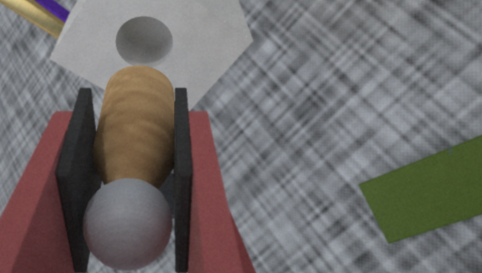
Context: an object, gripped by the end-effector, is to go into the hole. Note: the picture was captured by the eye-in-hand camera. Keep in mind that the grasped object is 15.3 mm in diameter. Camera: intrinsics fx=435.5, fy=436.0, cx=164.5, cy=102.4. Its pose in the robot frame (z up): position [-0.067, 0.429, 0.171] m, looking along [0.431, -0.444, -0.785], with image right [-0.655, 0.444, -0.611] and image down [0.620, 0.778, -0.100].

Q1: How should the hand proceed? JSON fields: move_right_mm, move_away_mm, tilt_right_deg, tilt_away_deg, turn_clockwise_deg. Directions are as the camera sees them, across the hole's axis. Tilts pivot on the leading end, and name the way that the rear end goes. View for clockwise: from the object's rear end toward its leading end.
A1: {"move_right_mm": 0.0, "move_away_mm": 0.0, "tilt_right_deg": 0, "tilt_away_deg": 0, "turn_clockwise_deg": 0}
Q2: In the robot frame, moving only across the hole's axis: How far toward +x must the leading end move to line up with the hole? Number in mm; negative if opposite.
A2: 0
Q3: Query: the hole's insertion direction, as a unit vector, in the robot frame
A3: [0.00, -0.81, -0.59]
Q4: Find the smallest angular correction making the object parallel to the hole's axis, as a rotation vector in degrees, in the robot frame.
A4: [0, 0, 0]
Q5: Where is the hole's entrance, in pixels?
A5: (144, 43)
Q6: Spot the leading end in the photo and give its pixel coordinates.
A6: (139, 94)
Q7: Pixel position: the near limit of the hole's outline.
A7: (146, 16)
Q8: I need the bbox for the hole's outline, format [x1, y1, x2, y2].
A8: [115, 16, 173, 68]
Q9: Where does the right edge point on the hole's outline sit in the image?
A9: (172, 45)
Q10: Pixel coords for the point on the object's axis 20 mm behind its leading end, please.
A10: (134, 154)
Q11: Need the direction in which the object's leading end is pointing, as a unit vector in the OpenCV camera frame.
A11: [0.00, -0.57, 0.82]
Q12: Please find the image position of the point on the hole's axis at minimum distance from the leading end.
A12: (139, 94)
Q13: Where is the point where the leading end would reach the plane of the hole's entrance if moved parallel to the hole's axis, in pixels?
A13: (144, 43)
